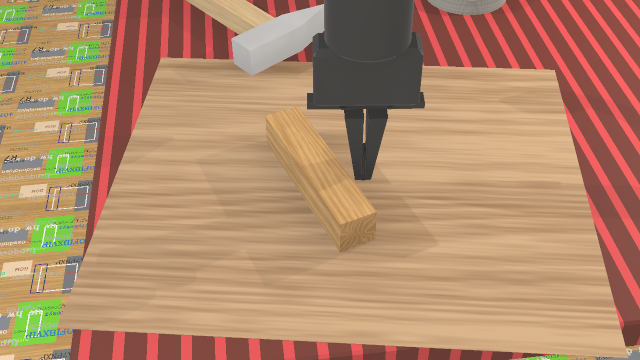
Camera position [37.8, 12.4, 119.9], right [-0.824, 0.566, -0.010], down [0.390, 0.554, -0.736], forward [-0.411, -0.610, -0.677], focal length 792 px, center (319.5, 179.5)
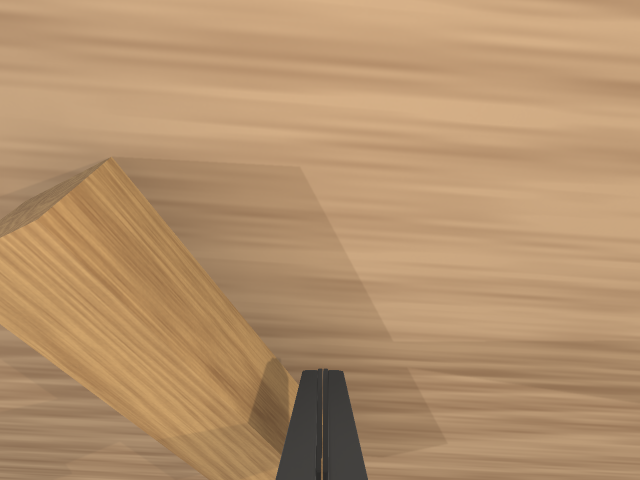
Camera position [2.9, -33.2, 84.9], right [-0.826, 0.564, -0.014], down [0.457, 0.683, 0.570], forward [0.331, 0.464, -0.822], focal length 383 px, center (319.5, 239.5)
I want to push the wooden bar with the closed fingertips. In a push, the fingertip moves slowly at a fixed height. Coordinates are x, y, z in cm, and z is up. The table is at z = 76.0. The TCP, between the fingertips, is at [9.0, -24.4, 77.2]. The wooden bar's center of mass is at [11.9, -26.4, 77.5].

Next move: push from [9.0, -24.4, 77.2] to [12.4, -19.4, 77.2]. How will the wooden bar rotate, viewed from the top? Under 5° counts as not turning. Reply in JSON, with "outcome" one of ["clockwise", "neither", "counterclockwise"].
{"outcome": "clockwise"}
